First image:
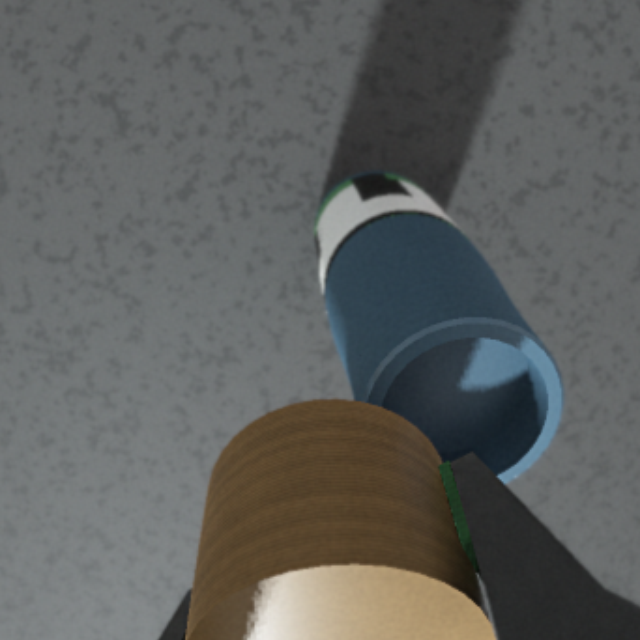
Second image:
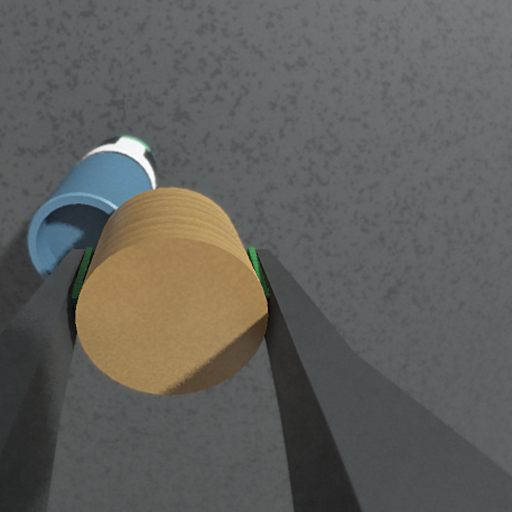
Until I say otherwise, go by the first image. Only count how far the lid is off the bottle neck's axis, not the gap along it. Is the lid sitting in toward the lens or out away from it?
out
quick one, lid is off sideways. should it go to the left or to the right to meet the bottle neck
to the right
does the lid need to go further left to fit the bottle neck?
no
